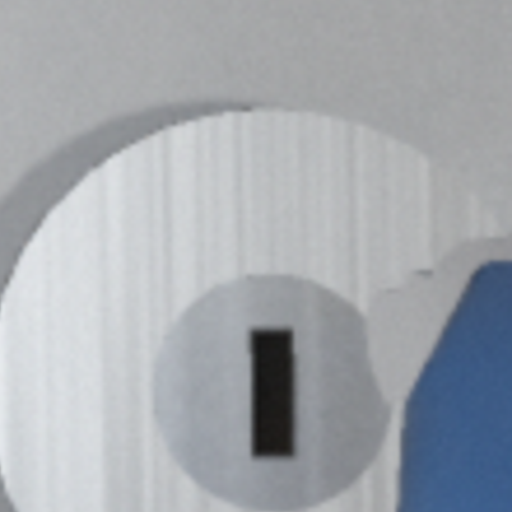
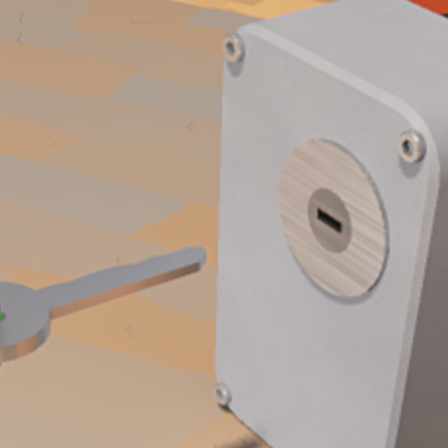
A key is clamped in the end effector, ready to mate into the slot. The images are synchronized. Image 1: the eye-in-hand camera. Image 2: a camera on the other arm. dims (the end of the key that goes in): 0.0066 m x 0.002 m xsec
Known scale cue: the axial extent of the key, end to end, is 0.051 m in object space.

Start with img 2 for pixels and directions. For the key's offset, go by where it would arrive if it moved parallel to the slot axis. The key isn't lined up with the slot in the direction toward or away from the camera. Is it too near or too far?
Too far
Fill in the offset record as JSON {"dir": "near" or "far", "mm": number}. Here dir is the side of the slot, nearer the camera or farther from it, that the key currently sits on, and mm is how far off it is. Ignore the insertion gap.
{"dir": "far", "mm": 3}
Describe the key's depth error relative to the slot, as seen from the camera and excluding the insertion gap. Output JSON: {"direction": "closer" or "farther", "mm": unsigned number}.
{"direction": "farther", "mm": 3}
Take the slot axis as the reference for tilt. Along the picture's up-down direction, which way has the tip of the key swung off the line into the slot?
Downward
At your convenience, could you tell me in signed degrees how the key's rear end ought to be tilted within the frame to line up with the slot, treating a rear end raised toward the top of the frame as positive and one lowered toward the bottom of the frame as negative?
-2°
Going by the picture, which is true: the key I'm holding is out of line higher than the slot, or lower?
higher
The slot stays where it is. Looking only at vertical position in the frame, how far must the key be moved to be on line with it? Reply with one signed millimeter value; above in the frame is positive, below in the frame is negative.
-3 mm
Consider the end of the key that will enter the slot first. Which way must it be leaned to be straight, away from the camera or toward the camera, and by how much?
Away from the camera, 3°
